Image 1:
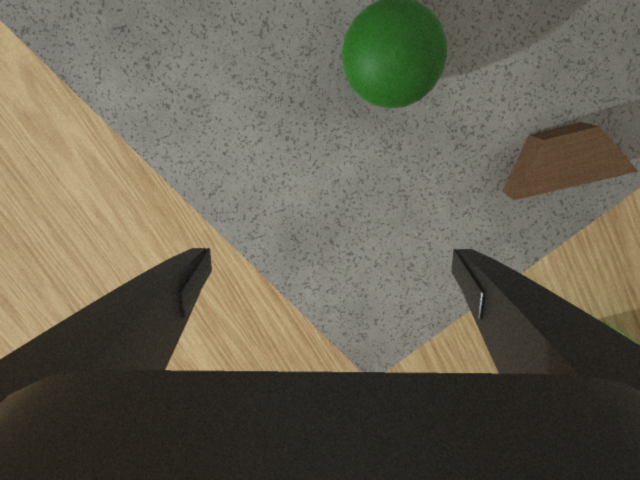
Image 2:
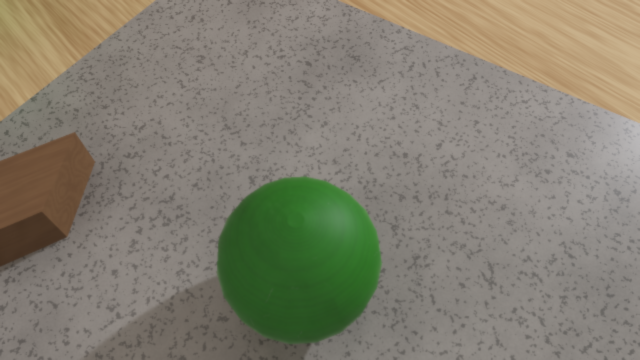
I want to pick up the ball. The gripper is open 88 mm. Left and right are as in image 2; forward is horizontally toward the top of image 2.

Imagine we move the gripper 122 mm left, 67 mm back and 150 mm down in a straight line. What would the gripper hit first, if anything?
Nothing
